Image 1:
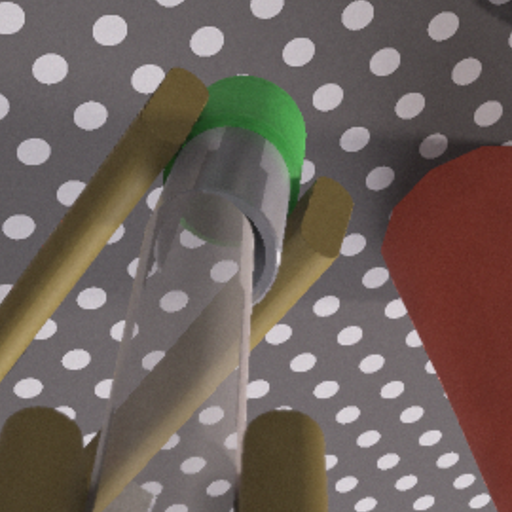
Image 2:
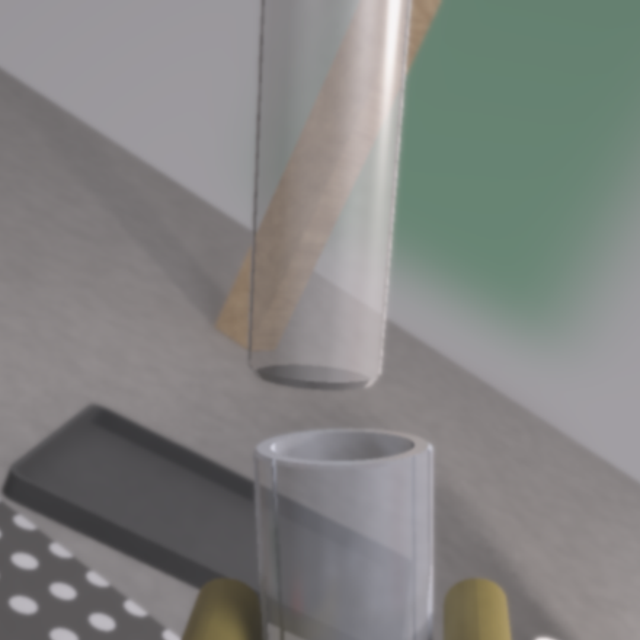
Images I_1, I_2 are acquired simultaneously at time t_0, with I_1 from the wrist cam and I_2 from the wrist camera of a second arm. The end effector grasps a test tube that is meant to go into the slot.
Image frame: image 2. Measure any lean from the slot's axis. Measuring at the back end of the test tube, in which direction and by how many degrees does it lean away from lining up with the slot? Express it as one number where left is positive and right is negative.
-5°
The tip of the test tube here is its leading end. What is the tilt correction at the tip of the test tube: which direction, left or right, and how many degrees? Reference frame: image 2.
Right, 5°
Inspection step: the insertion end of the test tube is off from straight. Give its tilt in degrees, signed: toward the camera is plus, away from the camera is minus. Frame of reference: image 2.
-4°
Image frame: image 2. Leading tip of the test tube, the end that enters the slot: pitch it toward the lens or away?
Toward the lens
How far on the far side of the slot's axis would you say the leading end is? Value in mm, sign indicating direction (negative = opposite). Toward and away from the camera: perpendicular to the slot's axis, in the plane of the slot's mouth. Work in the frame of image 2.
3.7
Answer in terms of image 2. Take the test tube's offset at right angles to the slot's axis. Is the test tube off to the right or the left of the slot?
It's off to the left.
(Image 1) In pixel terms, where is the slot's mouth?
(210, 255)
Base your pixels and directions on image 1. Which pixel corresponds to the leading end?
(199, 239)
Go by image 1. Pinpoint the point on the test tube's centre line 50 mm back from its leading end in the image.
(170, 460)
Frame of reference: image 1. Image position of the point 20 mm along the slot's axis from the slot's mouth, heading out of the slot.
(193, 311)
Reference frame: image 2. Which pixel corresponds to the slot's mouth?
(343, 445)
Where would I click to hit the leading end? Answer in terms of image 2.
(314, 376)
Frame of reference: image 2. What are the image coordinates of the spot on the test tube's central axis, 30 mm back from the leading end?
(332, 72)
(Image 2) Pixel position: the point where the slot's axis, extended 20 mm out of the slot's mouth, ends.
(338, 249)
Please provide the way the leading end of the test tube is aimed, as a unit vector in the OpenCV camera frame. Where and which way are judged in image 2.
[-0.10, 0.94, 0.33]
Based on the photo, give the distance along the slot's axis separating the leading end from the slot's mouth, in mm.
6.8 mm
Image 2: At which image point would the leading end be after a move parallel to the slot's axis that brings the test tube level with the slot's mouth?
(316, 438)
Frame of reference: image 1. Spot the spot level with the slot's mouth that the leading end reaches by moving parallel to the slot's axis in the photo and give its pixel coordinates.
(204, 222)
